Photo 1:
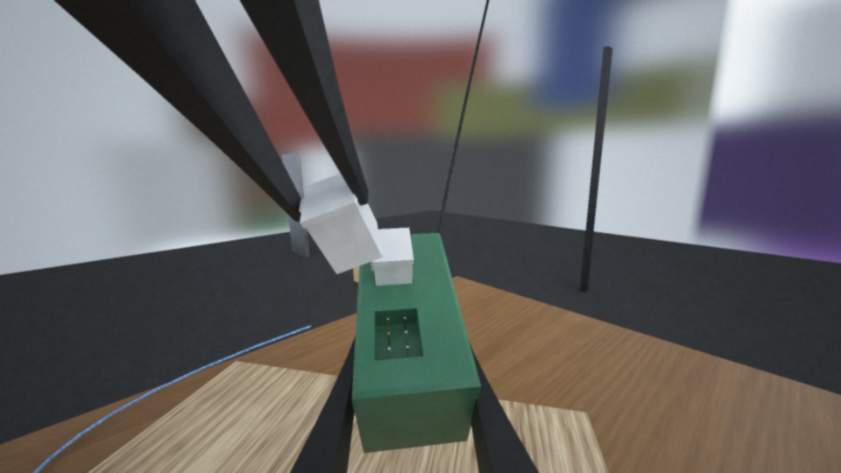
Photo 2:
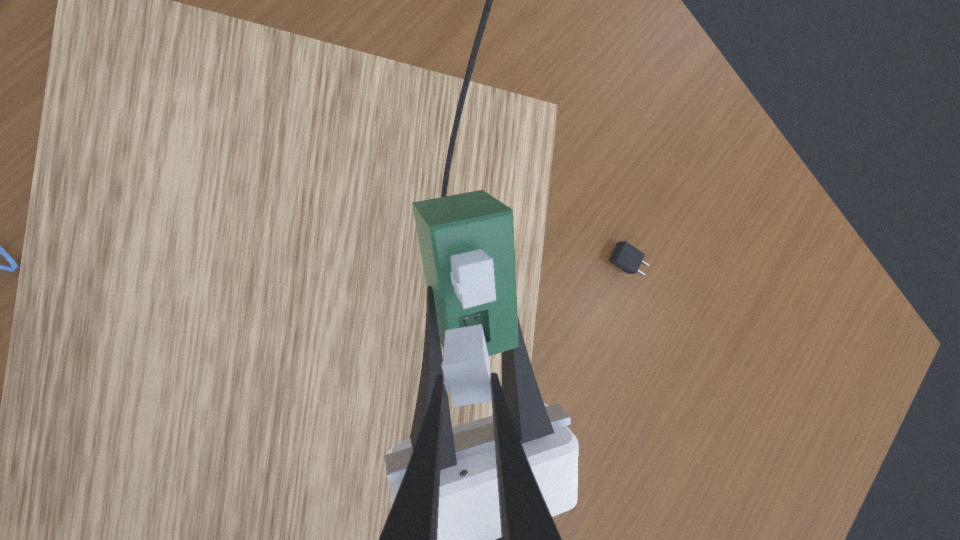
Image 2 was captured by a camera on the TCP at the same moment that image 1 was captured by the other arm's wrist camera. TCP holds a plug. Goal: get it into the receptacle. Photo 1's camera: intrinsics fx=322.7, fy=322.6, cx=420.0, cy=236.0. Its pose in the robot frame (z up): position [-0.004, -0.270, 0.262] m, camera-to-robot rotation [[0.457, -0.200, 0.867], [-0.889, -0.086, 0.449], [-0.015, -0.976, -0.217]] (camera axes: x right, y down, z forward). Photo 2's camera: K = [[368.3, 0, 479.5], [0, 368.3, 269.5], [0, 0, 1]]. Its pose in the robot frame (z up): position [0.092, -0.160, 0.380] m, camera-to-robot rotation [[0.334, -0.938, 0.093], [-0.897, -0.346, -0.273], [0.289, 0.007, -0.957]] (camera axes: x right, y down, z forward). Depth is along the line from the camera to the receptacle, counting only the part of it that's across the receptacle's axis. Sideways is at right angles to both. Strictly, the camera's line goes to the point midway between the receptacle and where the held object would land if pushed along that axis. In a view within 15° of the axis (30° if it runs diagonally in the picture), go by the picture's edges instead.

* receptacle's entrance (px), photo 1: [397, 332]
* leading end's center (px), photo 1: [358, 246]
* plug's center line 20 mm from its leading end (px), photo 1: [329, 196]
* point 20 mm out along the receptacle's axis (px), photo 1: [395, 290]
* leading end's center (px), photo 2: [468, 345]
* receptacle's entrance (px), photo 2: [475, 329]
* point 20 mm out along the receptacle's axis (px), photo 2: [489, 354]
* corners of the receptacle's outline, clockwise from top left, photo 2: [458, 317], [488, 309], [490, 341], [462, 349]
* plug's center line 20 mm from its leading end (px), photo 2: [468, 382]
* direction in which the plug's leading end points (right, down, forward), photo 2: [-0.04, -0.48, 0.88]
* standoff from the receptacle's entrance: 2.65 cm
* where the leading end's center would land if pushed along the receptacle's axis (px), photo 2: [450, 311]
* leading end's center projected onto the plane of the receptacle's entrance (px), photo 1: [365, 302]

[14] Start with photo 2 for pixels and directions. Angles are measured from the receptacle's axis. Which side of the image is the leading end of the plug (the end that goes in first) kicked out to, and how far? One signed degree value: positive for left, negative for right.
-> -17.2°

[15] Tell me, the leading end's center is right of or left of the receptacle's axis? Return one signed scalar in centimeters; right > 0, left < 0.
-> -0.61

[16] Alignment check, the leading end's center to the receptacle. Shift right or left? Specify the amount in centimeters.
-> right, 0.61 cm

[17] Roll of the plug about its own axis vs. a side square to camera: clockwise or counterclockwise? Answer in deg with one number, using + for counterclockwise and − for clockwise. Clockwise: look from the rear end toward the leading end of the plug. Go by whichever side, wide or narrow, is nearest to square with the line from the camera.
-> +10.0

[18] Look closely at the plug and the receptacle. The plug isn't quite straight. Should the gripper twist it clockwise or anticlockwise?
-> clockwise

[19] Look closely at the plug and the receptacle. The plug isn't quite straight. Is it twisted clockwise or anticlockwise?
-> anticlockwise

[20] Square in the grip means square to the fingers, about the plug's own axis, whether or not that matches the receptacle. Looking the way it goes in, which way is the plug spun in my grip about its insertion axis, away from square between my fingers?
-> Counterclockwise

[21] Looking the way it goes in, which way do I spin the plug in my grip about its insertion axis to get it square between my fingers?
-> Clockwise

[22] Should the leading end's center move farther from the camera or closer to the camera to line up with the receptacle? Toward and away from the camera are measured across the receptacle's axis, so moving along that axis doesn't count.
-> farther

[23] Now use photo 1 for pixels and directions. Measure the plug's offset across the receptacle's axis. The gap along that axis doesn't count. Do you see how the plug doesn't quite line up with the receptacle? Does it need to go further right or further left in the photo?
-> It needs to go further right.

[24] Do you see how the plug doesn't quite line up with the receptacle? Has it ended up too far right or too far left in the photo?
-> It's ended up too far left.
